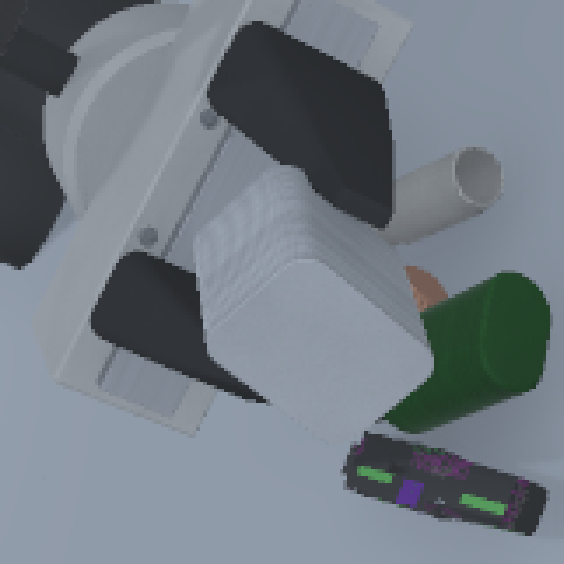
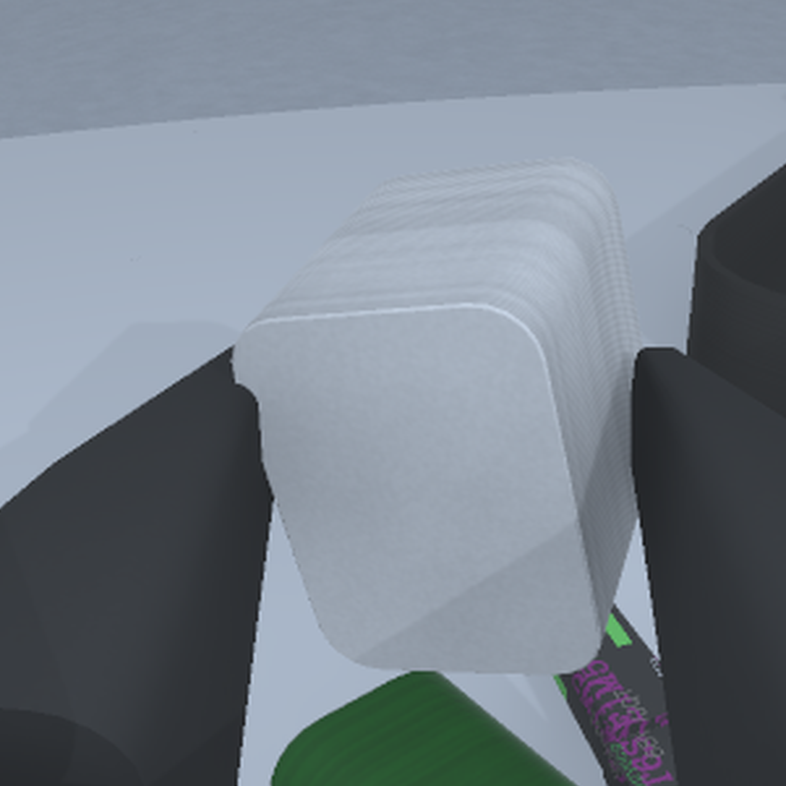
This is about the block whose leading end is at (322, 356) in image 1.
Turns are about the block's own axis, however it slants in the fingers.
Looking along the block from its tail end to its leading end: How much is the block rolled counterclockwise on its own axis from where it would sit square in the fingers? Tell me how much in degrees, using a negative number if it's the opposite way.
14

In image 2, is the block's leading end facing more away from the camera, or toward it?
away

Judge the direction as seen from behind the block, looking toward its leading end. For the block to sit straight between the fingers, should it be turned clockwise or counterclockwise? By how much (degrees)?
14 degrees clockwise
